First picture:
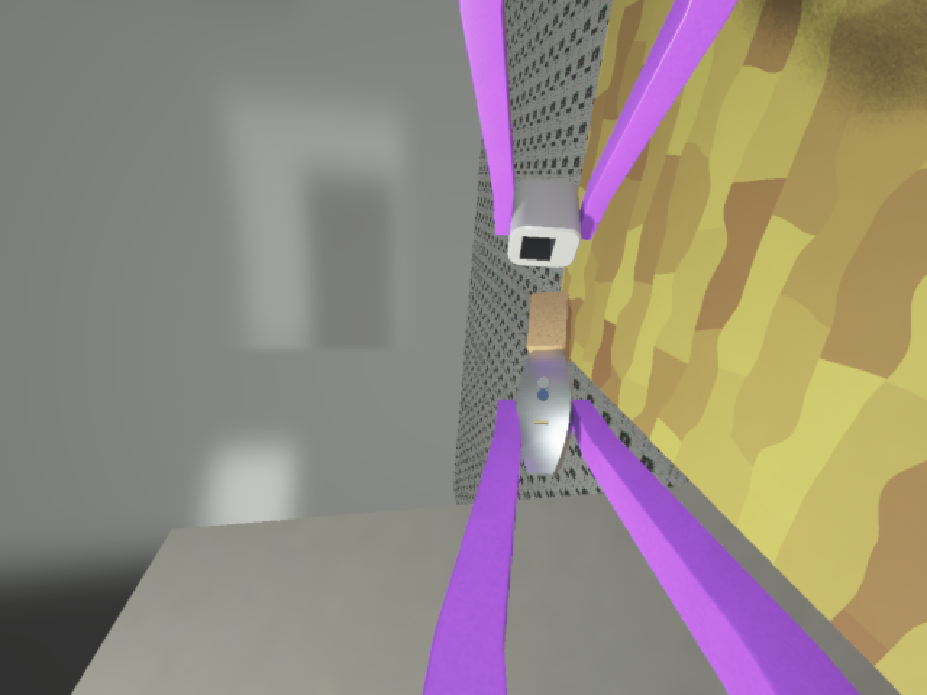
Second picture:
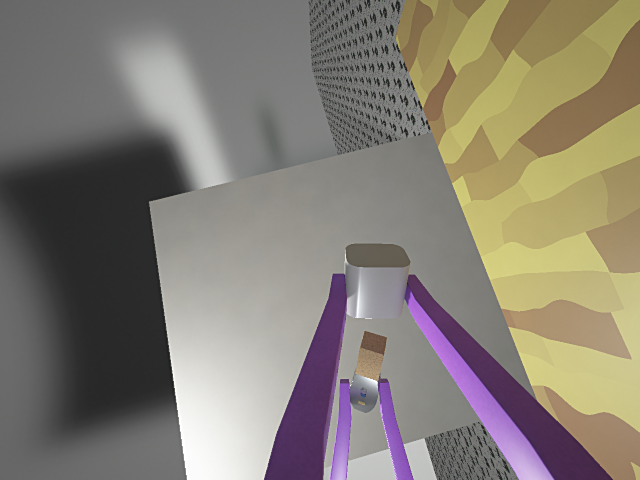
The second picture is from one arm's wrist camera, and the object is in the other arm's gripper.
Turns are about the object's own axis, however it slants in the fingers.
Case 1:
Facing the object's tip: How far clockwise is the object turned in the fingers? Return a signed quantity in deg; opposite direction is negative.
17
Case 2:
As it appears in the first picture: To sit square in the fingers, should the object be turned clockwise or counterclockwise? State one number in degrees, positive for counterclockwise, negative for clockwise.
-17
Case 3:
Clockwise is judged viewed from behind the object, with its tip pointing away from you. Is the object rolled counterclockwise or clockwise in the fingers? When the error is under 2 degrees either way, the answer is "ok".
Counterclockwise
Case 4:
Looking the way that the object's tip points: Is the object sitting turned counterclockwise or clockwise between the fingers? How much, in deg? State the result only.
Counterclockwise, 17 degrees
